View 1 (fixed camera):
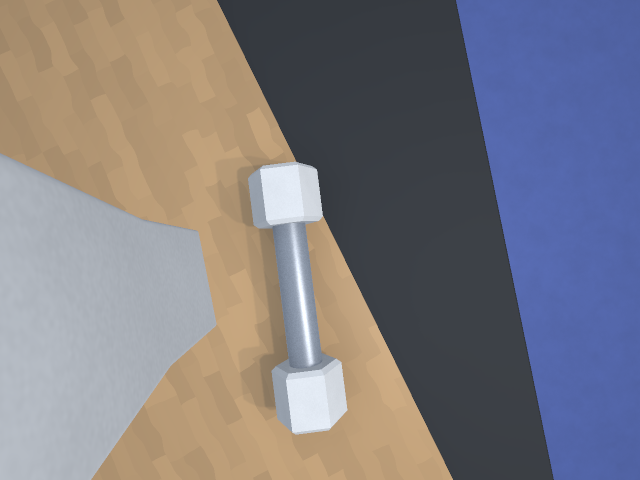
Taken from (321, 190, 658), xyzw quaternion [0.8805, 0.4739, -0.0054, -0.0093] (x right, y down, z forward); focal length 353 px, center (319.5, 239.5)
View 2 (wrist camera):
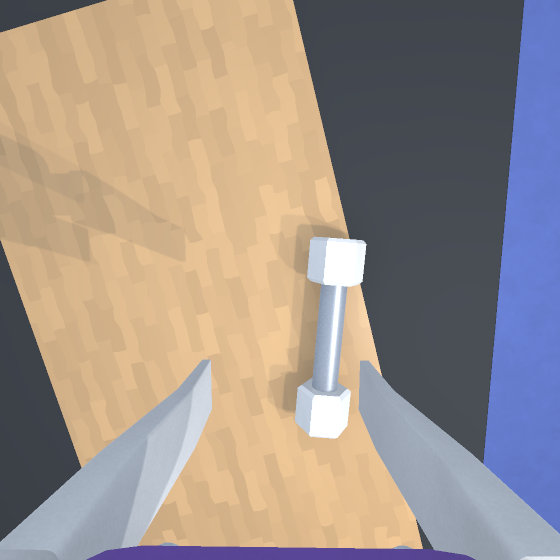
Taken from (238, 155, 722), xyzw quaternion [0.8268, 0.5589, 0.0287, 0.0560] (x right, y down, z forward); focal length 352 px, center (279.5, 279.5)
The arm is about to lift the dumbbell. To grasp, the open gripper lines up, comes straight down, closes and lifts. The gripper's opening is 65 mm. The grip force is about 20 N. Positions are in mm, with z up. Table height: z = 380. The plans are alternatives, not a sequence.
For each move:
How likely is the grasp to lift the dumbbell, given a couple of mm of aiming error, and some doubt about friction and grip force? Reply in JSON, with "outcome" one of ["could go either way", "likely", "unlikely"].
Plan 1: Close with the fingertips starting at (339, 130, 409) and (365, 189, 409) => {"outcome": "unlikely"}
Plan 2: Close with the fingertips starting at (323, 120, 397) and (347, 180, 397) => {"outcome": "likely"}
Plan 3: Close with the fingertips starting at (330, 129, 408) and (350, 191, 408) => {"outcome": "unlikely"}
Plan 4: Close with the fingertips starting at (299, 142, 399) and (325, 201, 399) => {"outcome": "could go either way"}
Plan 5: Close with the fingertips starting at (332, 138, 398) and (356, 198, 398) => {"outcome": "likely"}
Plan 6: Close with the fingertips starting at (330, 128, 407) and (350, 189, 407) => {"outcome": "unlikely"}
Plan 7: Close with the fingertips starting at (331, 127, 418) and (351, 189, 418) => {"outcome": "unlikely"}
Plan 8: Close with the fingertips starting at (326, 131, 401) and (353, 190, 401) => {"outcome": "likely"}
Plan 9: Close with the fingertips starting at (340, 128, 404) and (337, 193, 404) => {"outcome": "unlikely"}
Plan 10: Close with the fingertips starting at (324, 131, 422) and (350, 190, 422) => {"outcome": "unlikely"}
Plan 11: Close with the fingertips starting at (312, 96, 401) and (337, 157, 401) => {"outcome": "unlikely"}
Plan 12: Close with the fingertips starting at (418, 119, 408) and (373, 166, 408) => {"outcome": "unlikely"}
